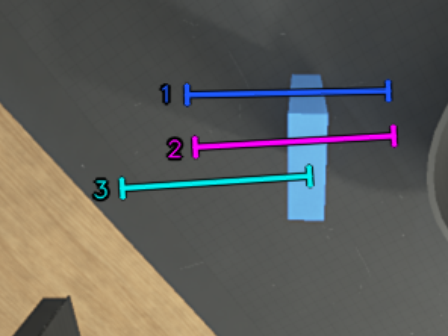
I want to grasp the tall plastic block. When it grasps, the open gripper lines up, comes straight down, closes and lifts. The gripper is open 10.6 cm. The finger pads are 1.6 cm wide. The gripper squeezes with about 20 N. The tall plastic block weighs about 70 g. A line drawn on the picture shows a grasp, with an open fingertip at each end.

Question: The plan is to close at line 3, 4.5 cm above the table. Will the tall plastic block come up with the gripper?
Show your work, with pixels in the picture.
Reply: Open fingertips: (122, 188) and (309, 176)
Way in: a finger hits the tall plastic block at (311, 219).
Answer: No.
